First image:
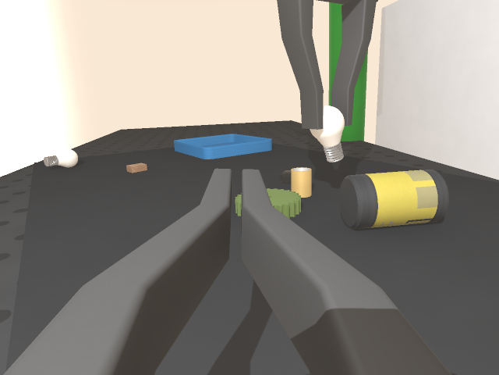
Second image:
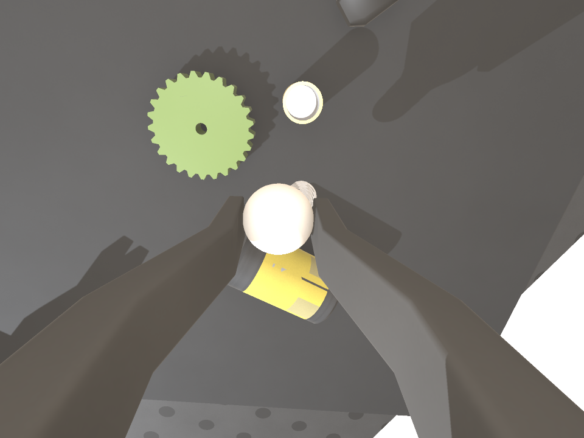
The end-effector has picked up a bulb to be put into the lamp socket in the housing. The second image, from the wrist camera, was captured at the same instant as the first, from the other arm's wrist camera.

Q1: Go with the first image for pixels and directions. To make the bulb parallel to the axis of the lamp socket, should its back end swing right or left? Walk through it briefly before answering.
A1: Leading end at [335, 158]
30 mm back along its center line: [326, 124]
If it were straight, that would be at [336, 120]
The difference has a component of 9.8 px left
At about 1.33 px/mm, that's 9.8 / 1.33 = 7.4 mm
Its back end leans asin(7.4 / 30) = 14° that way, so its leading end points right
=> right
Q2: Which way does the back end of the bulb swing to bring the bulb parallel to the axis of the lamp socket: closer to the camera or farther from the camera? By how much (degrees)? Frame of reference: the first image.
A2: farther, 16°
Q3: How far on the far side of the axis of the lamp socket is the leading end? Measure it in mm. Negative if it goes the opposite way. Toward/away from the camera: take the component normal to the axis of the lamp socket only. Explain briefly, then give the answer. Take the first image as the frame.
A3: Leading end at [335, 158], lamp socket at [301, 169]
Gap along the axis ≈ 14.6 mm
Pushed straight in, it lands at [335, 176]
Its miss has a component of 6.7 px closer to the camera
Scale that way ≈ 0.25 px/mm
Offset = 6.7 / 0.25 = 26.8 mm
=> -26.8
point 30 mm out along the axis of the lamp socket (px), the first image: [301, 135]
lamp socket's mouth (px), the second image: [302, 103]
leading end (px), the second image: [302, 194]
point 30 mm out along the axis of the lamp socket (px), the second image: [308, 107]
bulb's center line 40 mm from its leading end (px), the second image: [268, 229]
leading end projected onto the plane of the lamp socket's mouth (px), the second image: [300, 185]
